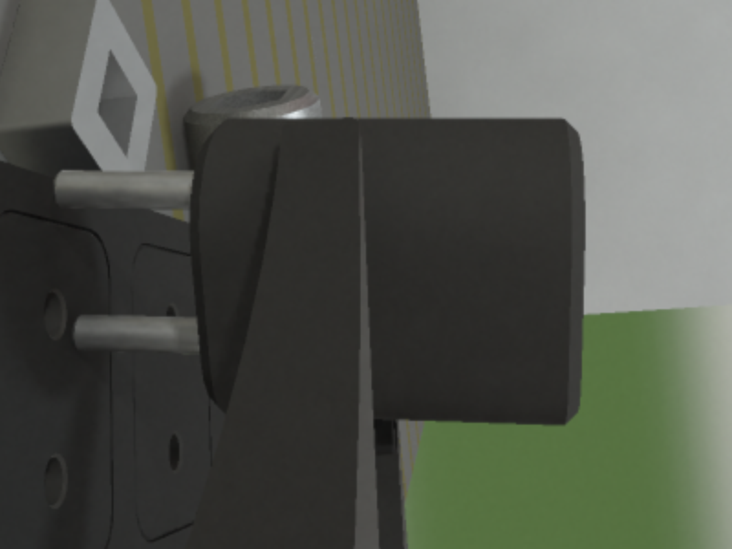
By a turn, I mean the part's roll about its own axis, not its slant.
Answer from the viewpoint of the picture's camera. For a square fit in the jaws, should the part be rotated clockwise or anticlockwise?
anticlockwise
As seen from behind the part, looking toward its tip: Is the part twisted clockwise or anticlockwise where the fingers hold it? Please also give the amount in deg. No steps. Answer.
clockwise, 28 degrees
